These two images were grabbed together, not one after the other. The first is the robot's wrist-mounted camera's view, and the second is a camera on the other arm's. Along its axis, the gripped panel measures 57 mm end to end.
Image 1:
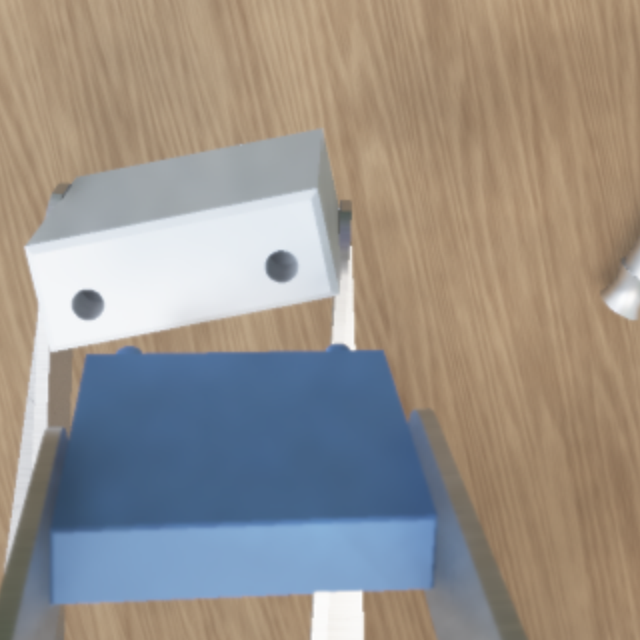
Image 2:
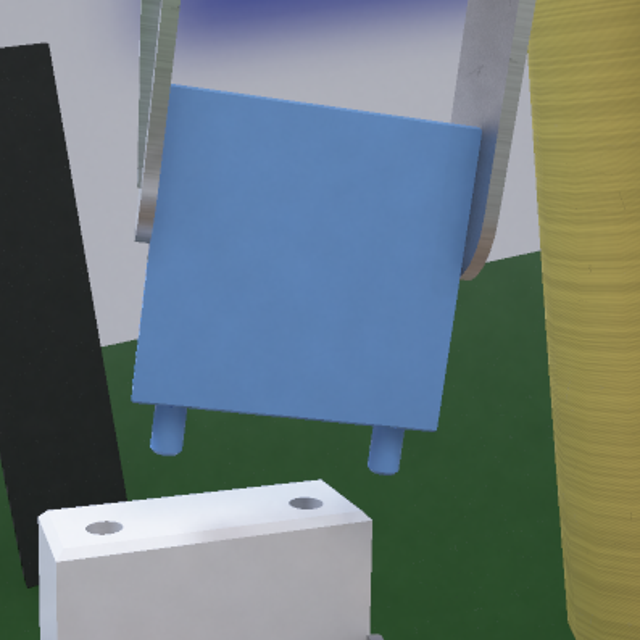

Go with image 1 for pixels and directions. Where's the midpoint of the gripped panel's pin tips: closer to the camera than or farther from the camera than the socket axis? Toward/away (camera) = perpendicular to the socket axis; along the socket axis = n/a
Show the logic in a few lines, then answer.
Image 1: leading end at x=234, y=356, socket at x=184, y=285
Image 2: leading end at x=275, y=461, socket at x=209, y=515
Let g be the gap along the axis, d the offset away from image 1's camera, and s the offset to the right in image 1
s ≈ 11.8 mm
In image 1 it looks 8.5 mm out along the axis: 0.39 g + 0.92 d - 0.06 s = 8.5
In image 2 it looks 8.3 mm out along the axis: 0.94 g - 0.34 d - 0.06 s = 8.3
Solving: g = 11.4 mm, d = 5.2 mm
Final answer: farther
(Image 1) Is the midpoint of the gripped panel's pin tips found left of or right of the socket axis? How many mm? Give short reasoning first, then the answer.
Leading end at x=234, y=356, socket at x=184, y=285
Gap along the axis ≈ 11.4 mm
Pushed straight in, it lands at x=240, y=328
Its miss has a component of 65.4 px right
Scale that way ≈ 5.55 px/mm
Offset = 65.4 / 5.55 = 11.8 mm
Final answer: 11.8 mm right
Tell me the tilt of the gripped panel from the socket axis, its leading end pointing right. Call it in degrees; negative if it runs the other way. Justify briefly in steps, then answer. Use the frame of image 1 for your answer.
Leading end at x=234, y=356
50 mm back along its center line: x=244, y=527
If it were straight, that would be at x=199, y=525
The difference has a component of 44.2 px right
At about 7.6 px/mm, that's 44.2 / 7.6 = 5.8 mm
Its tail end leans asin(5.8 / 50) = 7° that way, so its leading end points left
Final answer: -7
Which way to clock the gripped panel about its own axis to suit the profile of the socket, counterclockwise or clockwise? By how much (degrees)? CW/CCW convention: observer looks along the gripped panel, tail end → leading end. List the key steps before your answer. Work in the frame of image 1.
Across its leading end, its midline runs from x=114, y=358 to x=352, y=354
Matched to the socket, that would run from x=117, y=385 to x=349, y=328
So it's rolled about 14° clockwise
Final answer: 14° counterclockwise
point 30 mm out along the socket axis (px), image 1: x=159, y=359
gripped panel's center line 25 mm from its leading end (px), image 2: x=296, y=310
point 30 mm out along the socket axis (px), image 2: x=209, y=340
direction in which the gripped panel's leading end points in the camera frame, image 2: [-0.13, 0.99, 0.10]
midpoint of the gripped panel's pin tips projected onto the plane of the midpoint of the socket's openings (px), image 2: x=274, y=529
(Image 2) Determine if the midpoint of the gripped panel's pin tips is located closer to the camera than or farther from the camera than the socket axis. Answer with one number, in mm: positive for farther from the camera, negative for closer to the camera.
-6.8
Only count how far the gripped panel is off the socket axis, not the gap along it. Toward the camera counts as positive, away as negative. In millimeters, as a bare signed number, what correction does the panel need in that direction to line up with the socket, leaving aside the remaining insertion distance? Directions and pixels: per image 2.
-6.8
